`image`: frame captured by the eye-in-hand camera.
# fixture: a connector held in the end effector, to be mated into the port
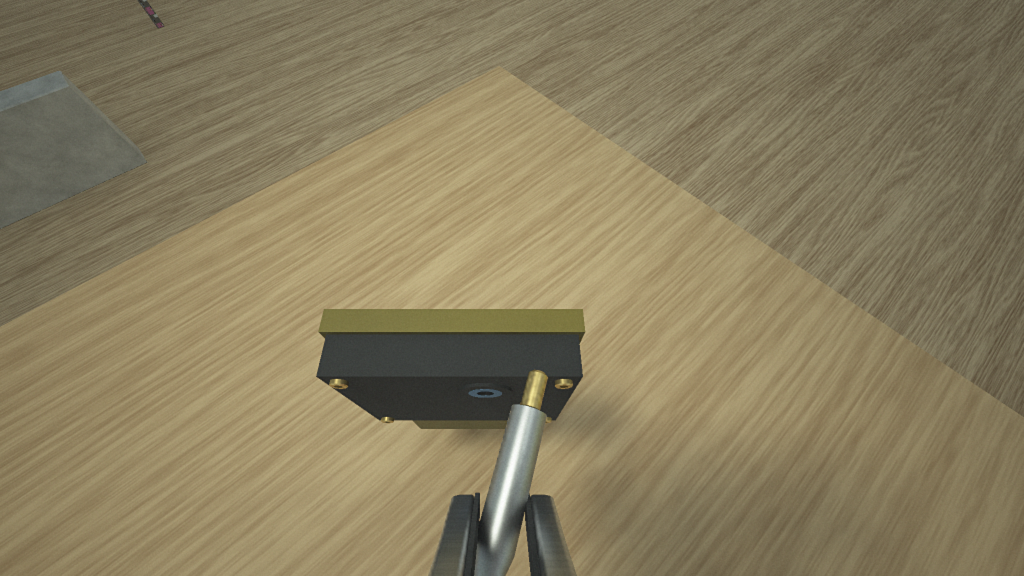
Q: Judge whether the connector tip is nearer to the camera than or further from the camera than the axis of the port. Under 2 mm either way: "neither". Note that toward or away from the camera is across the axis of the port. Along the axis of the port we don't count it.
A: Nearer
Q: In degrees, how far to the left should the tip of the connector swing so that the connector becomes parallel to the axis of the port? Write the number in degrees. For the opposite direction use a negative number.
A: 16
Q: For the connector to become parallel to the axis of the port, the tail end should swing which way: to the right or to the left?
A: Right
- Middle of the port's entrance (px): (485, 393)
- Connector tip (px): (538, 372)
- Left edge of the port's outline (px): (476, 393)
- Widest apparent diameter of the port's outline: 17 px
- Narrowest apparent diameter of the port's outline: 4 px
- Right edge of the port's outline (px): (493, 393)
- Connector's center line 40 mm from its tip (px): (498, 533)
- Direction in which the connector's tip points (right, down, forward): [0.28, -0.84, 0.47]
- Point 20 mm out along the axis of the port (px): (484, 454)
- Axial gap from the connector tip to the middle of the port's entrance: 2.1 mm
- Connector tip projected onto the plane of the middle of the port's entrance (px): (538, 365)
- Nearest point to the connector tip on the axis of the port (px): (485, 399)
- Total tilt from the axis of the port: 16°
